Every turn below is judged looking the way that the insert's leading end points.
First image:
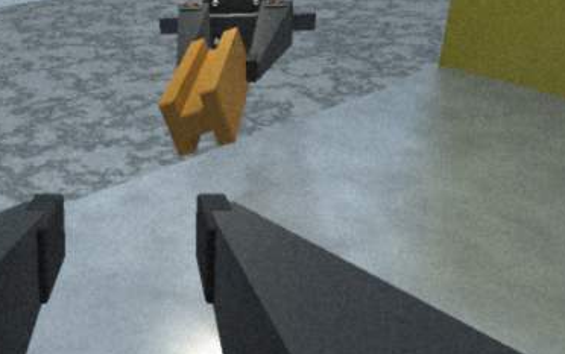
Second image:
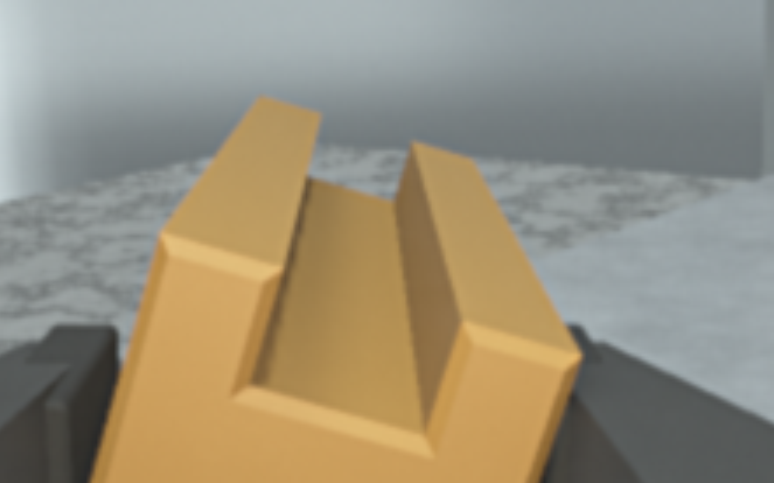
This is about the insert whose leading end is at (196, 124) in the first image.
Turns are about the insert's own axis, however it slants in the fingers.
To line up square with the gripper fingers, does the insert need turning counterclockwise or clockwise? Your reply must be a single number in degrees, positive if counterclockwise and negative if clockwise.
+17

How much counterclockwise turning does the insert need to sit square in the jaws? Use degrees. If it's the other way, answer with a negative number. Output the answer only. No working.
+17
